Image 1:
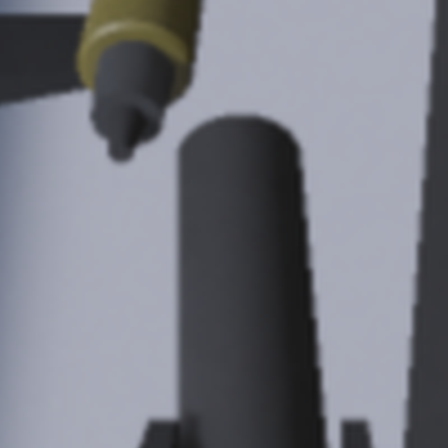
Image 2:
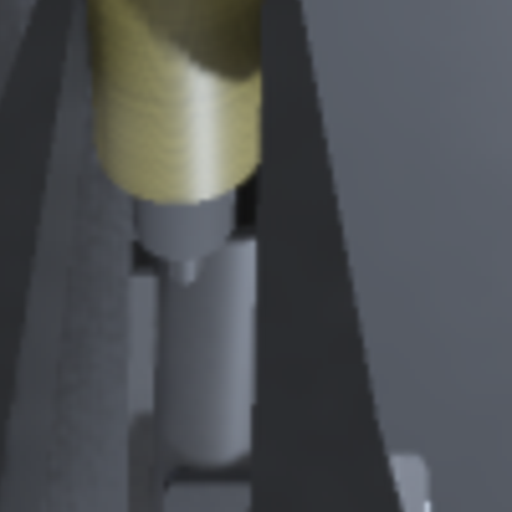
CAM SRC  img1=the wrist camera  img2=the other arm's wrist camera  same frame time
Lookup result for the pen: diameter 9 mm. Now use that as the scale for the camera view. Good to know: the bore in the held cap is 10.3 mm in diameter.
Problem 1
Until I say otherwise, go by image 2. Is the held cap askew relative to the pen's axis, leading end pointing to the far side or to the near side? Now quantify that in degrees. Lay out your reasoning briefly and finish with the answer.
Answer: Leading end at [229, 179]
30 mm back along its center line: [217, 372]
If it were straight, that would be at [232, 398]
The difference has a component of 25.8 px to the far side
At about 8.68 px/mm, that's 25.8 / 8.68 = 3.0 mm
Its rear end leans asin(3.0 / 30) = 6° that way, so its leading end points to the near side
Answer: near side, 6°
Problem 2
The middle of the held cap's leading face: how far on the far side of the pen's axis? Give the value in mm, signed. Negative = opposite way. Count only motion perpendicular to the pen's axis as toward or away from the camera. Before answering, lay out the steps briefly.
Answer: Image 2: leading end at [229, 179], pen at [185, 270]
Image 1: leading end at [239, 157], pen at [120, 154]
Let g be the gap along the axis, d the offset away from image 2's camera, and s the offset to the right in image 2
s ≈ 4.0 mm
In image 2 it looks -7.5 mm out along the axis: 0.66 g - 0.76 d + 0.01 s = -7.5
In image 1 it looks 12.2 mm across the axis (right is positive): 0.99 d - 0.12 s = 12.2
Solving: g = 3.3 mm, d = 12.8 mm
Answer: +12.8
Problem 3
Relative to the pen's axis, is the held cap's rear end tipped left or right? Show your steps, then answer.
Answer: Leading end at [229, 179]
30 mm back along its center line: [217, 372]
If it were straight, that would be at [232, 398]
The difference has a component of 14.3 px left
At about 10.03 px/mm, that's 14.3 / 10.03 = 1.4 mm
Its rear end leans asin(1.4 / 30) = 3° that way, so its leading end points right
Answer: left
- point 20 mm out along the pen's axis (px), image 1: [95, 290]
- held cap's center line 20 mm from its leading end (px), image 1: [246, 306]
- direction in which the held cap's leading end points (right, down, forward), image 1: [-0.07, -0.70, 0.72]
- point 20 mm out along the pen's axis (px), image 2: [190, 427]
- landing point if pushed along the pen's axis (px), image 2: [228, 153]
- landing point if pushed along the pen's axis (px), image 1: [241, 137]
